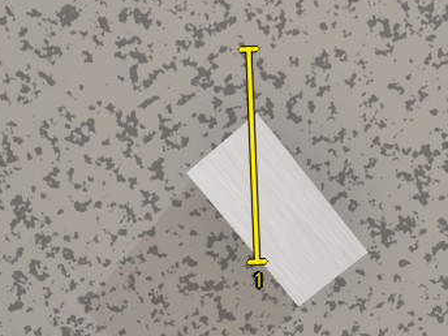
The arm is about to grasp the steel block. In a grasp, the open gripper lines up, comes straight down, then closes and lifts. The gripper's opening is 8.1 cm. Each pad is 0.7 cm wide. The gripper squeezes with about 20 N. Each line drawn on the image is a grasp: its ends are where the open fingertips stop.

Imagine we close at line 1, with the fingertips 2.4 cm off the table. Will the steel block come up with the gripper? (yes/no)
no
